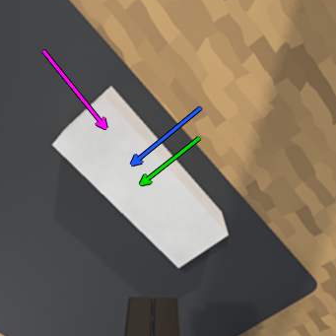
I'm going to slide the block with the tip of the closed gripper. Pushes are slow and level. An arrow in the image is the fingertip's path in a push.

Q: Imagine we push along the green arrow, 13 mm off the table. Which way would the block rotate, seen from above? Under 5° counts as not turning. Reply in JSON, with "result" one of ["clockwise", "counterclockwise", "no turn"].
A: {"result": "no turn"}
